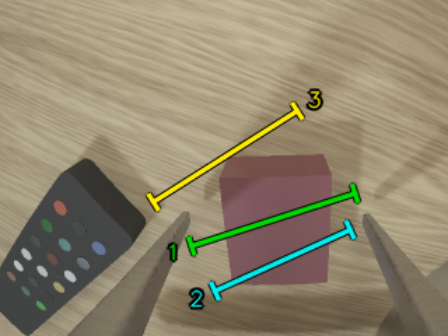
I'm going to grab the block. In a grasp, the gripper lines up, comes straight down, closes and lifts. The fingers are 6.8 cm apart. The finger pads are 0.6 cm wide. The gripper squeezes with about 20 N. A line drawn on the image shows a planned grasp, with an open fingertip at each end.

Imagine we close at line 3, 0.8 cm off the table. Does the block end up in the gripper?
No
